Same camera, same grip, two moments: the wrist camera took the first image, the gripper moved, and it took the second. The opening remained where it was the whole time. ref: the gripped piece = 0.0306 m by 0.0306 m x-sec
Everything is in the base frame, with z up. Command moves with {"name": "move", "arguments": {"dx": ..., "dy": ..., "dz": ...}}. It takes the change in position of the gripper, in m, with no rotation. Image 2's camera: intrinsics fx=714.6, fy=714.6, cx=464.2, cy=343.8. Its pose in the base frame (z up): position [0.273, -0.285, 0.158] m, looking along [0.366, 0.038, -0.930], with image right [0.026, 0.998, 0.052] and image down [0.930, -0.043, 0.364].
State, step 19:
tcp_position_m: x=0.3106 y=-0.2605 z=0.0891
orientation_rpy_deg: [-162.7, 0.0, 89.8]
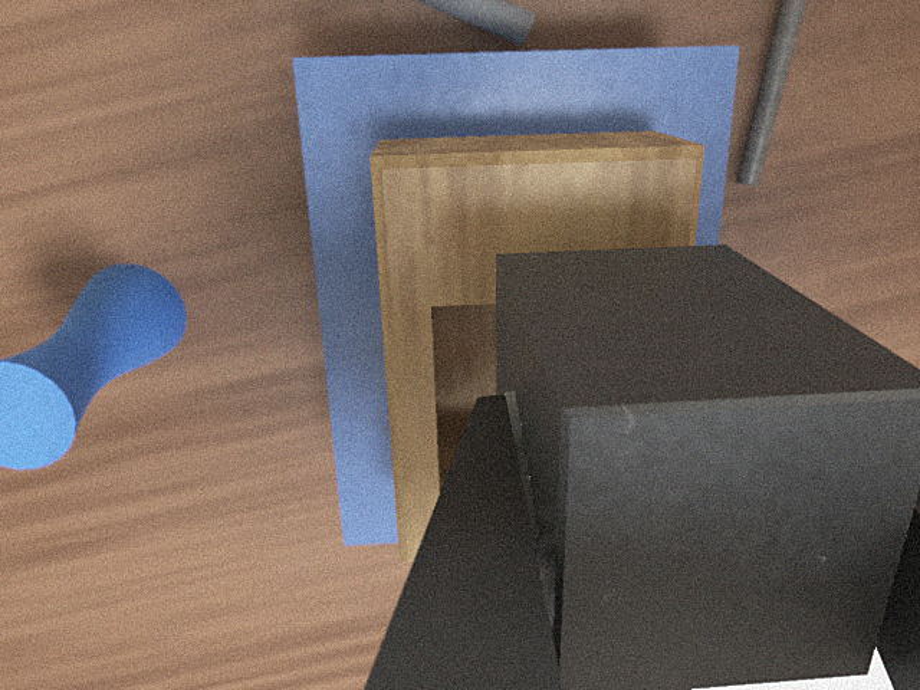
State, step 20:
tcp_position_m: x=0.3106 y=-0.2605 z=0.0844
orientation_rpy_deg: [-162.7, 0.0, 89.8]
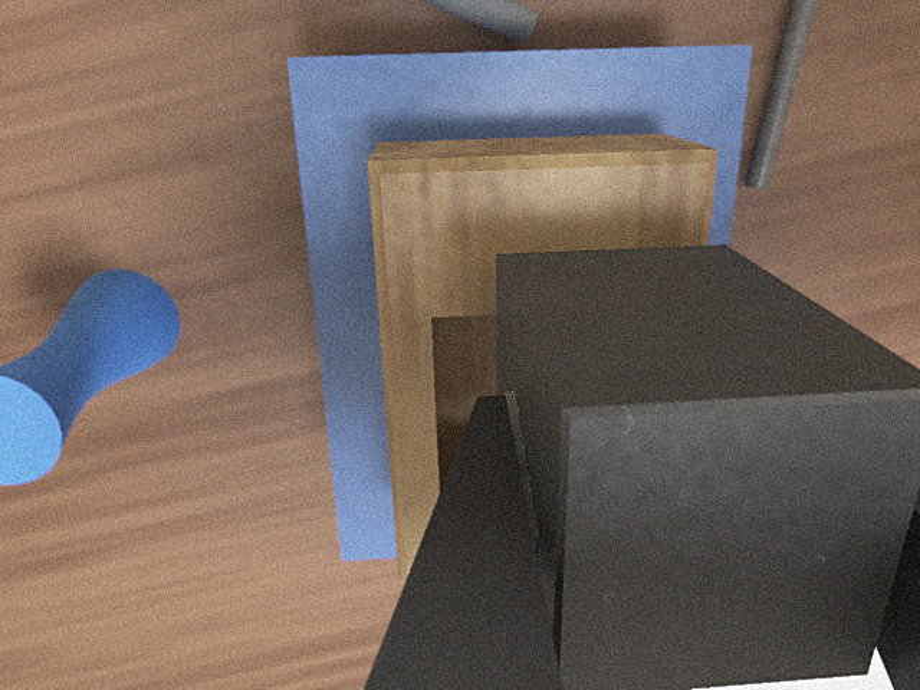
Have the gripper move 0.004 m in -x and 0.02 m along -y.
{"name": "move", "arguments": {"dx": -0.0040, "dy": -0.0200, "dz": 0.0000}}
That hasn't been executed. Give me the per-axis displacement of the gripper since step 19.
x=0.0000 y=0.0000 z=-0.0047
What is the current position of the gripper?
x=0.3106 y=-0.2605 z=0.0844
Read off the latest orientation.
[-162.7, 0.0, 89.8]
